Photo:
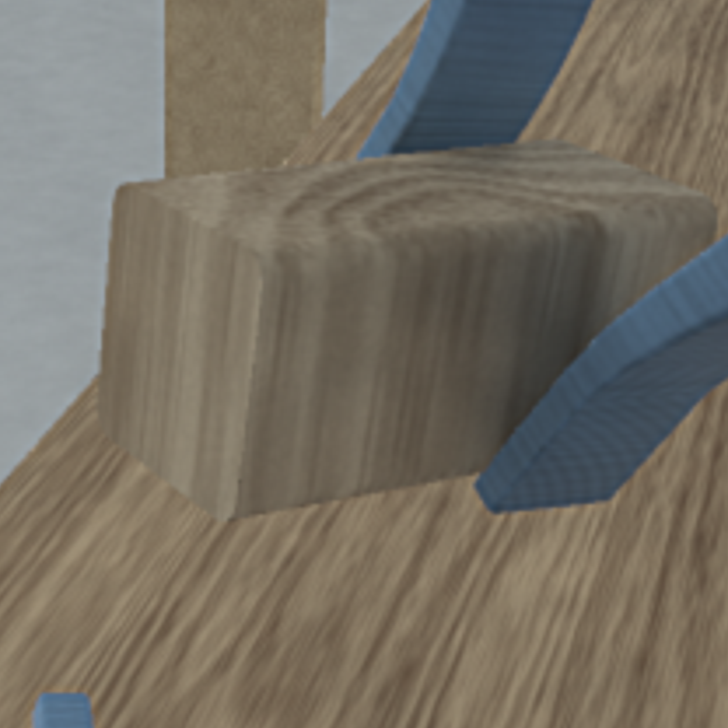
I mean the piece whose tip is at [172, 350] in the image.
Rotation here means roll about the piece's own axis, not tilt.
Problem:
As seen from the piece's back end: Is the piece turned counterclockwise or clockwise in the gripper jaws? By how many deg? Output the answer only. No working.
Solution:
28° clockwise
